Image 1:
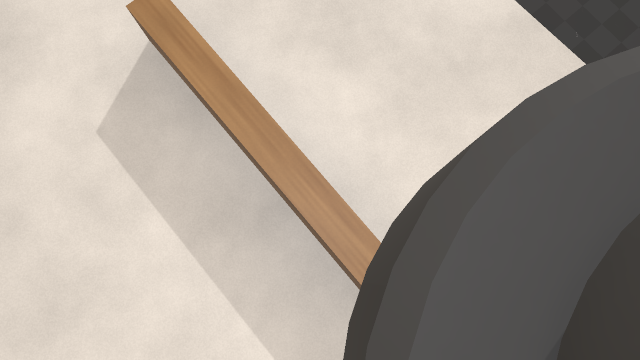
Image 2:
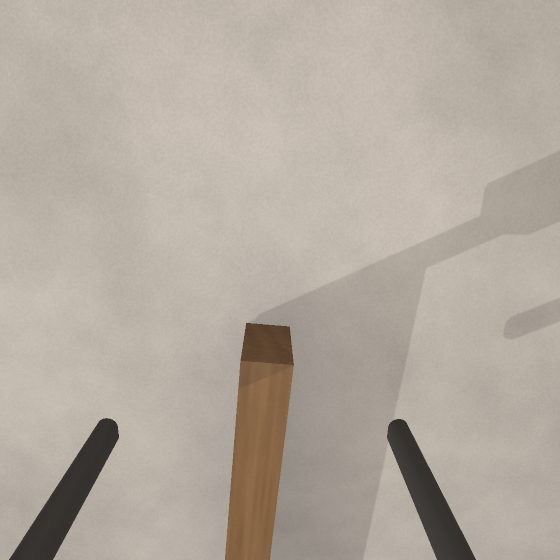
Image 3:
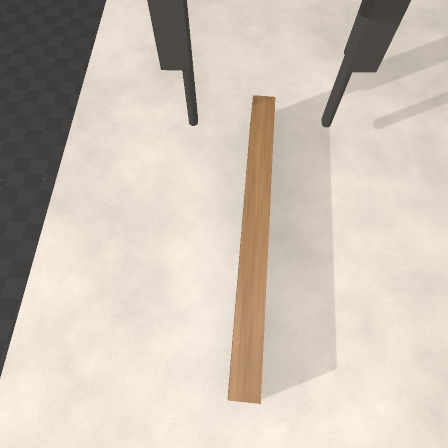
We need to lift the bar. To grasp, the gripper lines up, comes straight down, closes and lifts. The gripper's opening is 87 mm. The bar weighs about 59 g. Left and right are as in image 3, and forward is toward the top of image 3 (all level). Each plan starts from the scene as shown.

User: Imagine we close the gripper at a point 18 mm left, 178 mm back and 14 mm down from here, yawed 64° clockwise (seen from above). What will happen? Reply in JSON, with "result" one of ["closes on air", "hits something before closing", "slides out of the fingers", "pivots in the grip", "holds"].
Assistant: {"result": "slides out of the fingers"}

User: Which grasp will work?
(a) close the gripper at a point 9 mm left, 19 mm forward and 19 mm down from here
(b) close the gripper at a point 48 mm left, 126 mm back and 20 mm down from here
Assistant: (a)

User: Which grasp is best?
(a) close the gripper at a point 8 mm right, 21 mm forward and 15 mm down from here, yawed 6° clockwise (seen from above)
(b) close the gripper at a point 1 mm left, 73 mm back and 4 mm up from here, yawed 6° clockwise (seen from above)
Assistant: (a)

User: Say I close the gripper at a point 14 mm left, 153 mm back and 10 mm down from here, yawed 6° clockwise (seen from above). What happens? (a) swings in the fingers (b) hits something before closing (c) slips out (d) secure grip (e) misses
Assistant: d

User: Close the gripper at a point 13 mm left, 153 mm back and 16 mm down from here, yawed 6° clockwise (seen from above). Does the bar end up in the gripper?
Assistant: Yes.

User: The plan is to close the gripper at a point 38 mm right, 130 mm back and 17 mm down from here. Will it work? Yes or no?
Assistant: No
